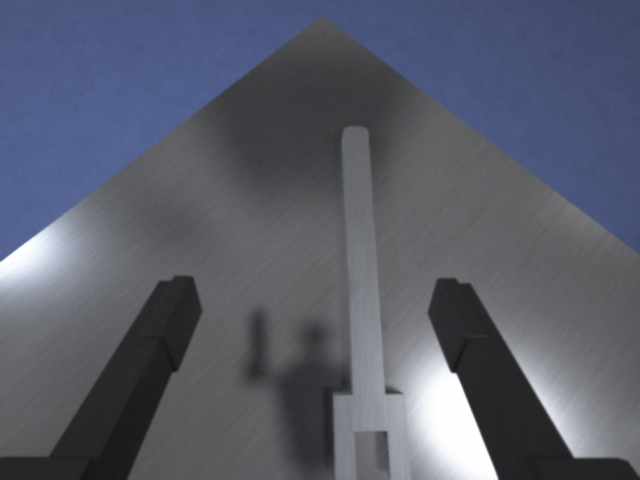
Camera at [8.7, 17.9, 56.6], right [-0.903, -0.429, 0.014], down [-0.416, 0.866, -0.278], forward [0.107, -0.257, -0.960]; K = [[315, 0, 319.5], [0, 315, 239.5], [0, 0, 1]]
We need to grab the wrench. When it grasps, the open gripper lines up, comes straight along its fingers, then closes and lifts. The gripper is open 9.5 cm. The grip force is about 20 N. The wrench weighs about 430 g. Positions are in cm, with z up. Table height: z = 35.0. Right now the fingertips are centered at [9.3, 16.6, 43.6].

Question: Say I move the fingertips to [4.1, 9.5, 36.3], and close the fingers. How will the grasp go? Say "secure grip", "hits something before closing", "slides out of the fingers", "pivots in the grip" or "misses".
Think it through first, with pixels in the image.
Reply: Open fingertips: [360, 243] and [501, 245]
Their height above the table: 1.3 cm
Way in: a finger hits the wrench at [350, 263].
Answer: hits something before closing

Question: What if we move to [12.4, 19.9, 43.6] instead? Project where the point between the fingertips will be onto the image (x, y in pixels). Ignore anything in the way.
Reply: [208, 337]

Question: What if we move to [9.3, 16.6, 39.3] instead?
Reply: [315, 303]

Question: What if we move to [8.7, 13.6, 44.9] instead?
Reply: [361, 229]

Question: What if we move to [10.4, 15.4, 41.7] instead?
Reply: [305, 267]

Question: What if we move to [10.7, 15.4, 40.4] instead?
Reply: [299, 269]

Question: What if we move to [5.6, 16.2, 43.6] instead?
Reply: [403, 327]

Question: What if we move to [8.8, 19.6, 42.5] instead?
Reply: [295, 369]

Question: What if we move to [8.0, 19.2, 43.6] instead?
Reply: [317, 372]
